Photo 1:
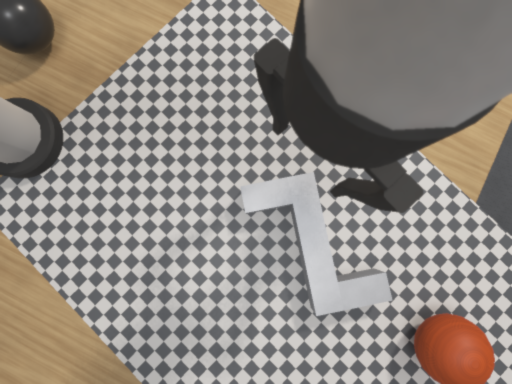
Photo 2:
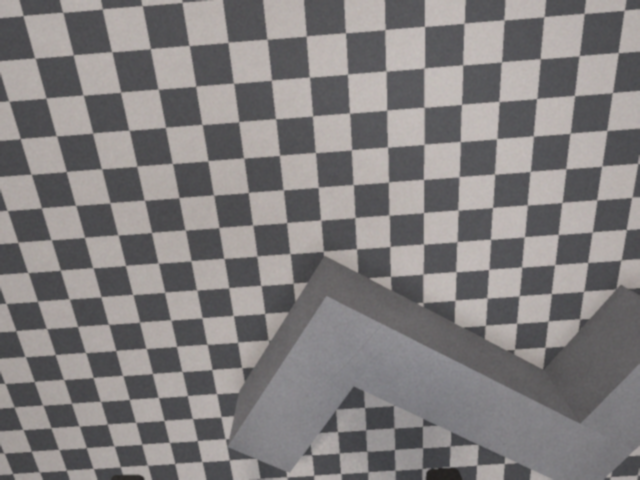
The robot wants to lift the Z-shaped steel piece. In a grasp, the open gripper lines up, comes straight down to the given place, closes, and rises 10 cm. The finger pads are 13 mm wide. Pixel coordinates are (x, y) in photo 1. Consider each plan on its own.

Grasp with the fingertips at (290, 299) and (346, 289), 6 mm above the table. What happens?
A finger hits the Z-shaped steel piece on the way in.

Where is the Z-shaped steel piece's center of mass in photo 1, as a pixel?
(312, 241)

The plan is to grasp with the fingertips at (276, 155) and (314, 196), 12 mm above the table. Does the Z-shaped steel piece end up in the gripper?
No.
